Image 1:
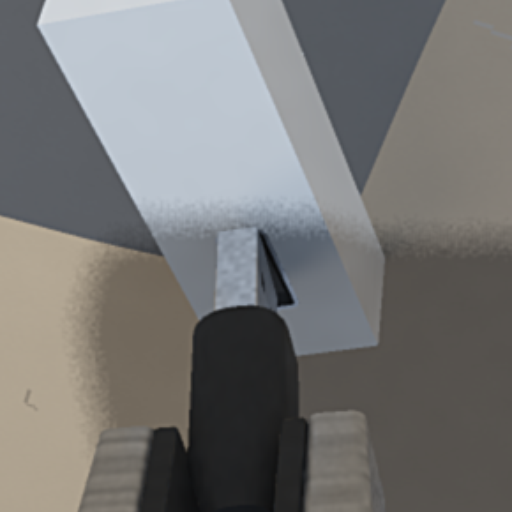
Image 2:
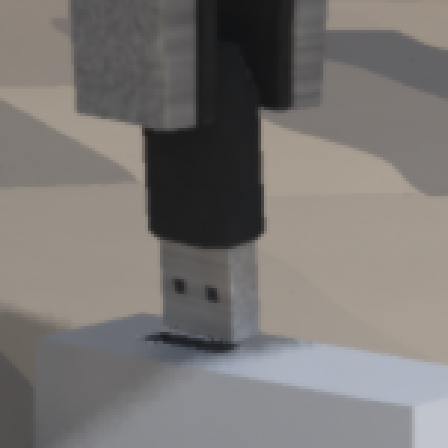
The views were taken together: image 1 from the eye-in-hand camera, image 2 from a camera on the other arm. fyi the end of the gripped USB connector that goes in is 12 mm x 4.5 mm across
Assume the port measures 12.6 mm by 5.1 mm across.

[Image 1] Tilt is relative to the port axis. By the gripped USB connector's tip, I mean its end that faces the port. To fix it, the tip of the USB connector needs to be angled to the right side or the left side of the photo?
It needs to be angled to the right side.

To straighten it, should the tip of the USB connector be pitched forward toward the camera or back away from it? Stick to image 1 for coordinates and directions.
The tip should be pitched forward toward the camera.

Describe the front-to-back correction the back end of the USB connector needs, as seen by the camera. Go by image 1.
Leaning away from the camera

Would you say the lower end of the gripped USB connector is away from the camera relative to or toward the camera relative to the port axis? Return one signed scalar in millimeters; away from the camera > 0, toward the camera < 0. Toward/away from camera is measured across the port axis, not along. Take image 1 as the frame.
-3

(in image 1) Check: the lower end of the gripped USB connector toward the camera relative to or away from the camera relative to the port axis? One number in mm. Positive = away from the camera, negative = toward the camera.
-3

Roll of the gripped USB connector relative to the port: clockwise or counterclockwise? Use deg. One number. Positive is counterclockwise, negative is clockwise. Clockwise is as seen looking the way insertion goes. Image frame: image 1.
-7

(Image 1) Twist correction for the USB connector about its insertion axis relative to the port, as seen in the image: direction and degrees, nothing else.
counterclockwise 7°
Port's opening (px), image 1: [257, 271]
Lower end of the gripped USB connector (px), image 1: [247, 265]
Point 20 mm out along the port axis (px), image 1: [235, 418]
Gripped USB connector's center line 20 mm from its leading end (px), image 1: [246, 408]
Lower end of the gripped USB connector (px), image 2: [212, 331]
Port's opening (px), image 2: [191, 342]
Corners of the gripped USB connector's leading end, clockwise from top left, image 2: [162, 326], [190, 316], [261, 335], [234, 345]
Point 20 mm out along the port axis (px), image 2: [194, 177]
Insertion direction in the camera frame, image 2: [-0.05, 0.99, 0.14]
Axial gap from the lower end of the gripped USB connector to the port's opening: 2 mm
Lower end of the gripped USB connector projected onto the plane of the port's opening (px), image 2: [211, 346]
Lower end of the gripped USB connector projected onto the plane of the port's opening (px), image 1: [249, 252]
